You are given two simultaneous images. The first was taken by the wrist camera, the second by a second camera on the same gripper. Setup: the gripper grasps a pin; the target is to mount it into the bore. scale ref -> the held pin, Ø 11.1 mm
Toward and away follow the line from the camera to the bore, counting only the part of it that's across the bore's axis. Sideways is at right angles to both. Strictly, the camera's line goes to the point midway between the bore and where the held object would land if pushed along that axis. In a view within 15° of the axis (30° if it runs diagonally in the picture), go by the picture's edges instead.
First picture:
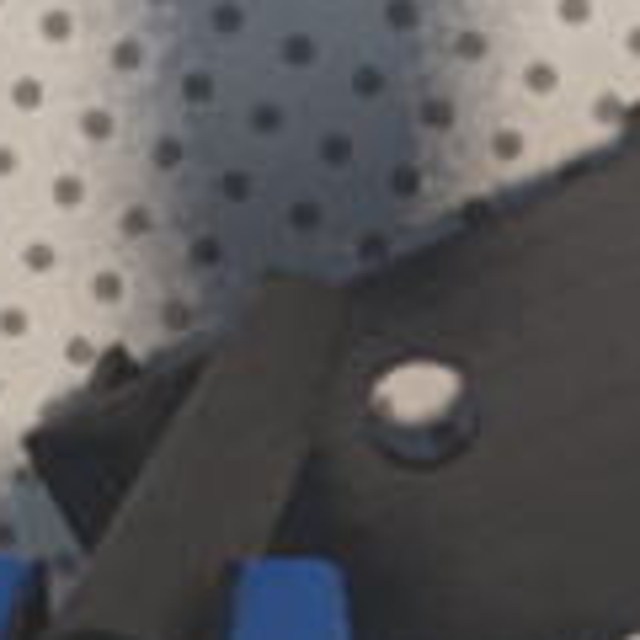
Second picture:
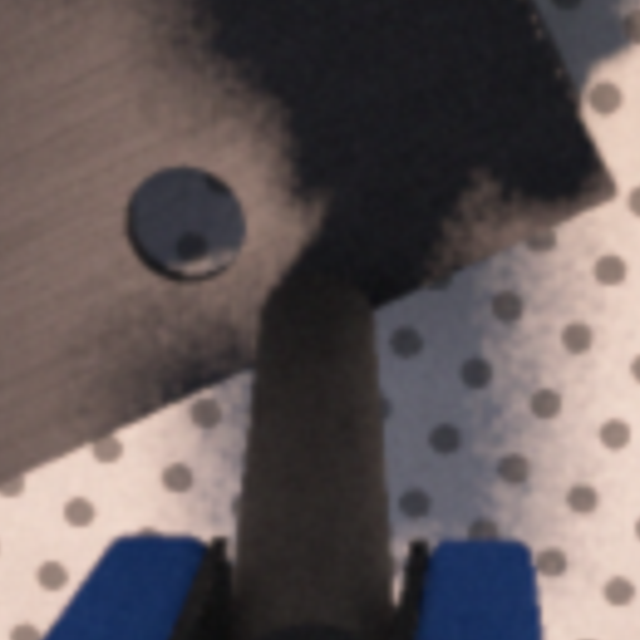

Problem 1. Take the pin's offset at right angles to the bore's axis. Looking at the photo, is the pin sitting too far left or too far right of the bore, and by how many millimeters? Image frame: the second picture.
Too far right, 15.4 mm
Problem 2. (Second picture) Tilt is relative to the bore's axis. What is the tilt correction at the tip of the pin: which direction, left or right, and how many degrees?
Right, 6°
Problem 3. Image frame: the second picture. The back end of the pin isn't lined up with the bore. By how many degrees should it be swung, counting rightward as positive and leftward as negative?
-6°
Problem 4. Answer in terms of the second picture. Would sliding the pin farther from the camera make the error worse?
Yes
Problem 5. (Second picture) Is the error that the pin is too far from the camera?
Yes
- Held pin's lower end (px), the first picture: (298, 326)
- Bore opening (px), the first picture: (422, 418)
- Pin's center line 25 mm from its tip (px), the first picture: (253, 412)
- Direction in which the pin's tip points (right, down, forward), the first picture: [0.11, -0.32, 0.94]
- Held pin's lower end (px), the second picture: (317, 328)
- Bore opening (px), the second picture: (185, 225)
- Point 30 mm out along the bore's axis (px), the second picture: (120, 312)
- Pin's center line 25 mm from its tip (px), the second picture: (315, 412)
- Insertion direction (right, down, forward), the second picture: [0.00, -0.29, 0.96]
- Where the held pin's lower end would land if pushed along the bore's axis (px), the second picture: (318, 325)
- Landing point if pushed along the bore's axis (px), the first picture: (299, 324)
